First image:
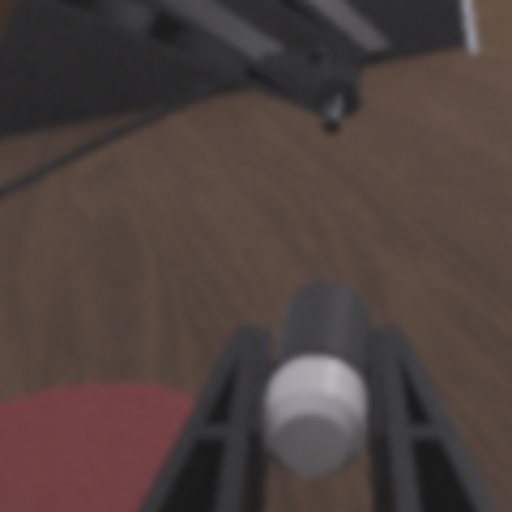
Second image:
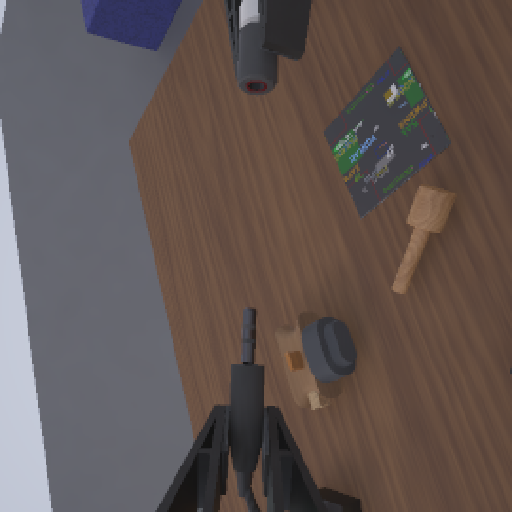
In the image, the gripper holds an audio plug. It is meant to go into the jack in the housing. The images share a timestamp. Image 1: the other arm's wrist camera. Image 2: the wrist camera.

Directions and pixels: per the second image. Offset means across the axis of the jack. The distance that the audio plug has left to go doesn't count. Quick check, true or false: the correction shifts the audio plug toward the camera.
False
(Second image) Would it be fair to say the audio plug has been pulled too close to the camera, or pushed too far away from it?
pulled
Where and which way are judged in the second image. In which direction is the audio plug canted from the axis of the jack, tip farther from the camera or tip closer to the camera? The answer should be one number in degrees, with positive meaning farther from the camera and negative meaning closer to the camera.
0
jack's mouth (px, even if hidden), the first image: (327, 317)
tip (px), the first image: (330, 126)
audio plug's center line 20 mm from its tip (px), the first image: (337, 88)
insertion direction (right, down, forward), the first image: [-0.06, 0.32, -0.95]
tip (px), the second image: (249, 308)
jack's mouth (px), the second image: (256, 86)
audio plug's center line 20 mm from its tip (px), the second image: (247, 389)
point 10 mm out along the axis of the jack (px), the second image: (255, 122)
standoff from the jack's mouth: 60.2 mm
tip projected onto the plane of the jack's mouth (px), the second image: (256, 79)
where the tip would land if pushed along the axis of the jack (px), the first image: (299, 305)
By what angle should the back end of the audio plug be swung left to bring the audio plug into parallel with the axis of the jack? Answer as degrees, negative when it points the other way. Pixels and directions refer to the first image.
0
